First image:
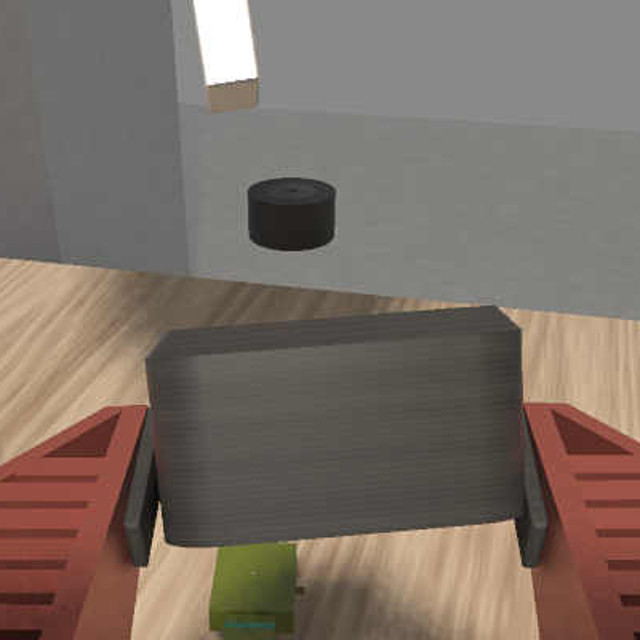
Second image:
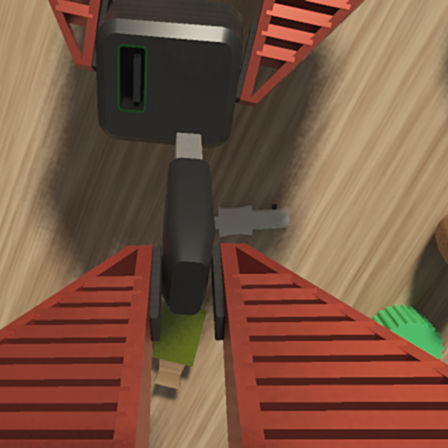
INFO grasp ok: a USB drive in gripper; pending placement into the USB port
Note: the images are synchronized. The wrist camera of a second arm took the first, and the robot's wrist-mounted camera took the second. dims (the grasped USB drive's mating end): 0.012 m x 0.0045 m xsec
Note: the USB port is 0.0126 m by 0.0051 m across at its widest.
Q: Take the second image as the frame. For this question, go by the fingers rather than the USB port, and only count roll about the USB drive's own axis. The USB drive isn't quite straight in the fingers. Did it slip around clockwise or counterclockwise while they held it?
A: It slipped around clockwise, 6 degrees.

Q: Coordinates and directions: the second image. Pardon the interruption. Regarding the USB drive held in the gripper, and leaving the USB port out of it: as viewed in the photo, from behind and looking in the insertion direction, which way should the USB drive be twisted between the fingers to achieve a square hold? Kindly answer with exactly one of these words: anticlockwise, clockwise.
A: anticlockwise

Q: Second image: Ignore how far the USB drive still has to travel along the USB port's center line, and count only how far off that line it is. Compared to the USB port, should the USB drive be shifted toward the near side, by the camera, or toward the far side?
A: Toward the near side, 4.6 mm.

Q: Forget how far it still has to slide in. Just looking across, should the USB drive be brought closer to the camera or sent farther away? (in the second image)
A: closer

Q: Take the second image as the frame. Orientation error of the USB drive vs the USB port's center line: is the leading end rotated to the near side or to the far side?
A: far side

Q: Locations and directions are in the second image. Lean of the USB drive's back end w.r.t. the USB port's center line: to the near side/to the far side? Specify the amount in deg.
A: 3° to the near side

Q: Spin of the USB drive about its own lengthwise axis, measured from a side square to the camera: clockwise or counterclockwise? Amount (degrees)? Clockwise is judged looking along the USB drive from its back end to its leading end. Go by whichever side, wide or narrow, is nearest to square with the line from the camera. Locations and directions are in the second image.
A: 6° clockwise

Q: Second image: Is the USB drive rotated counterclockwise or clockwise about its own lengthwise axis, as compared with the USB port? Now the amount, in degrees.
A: 1° clockwise

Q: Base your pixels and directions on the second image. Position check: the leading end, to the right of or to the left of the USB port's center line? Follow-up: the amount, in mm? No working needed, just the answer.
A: 13.7 mm right

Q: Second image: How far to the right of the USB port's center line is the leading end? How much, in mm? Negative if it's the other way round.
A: 13.7

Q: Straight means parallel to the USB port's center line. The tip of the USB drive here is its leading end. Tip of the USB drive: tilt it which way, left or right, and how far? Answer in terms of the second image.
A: 4° to the right
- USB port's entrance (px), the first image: (407, 312)
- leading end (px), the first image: (233, 98)
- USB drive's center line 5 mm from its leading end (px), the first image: (223, 33)
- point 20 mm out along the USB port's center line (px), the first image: (395, 48)
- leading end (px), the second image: (185, 163)
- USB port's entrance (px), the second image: (132, 79)
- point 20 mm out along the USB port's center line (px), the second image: (117, 126)
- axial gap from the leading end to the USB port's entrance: 18.7 mm
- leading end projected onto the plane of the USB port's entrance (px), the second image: (191, 117)
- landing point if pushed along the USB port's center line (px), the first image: (252, 325)
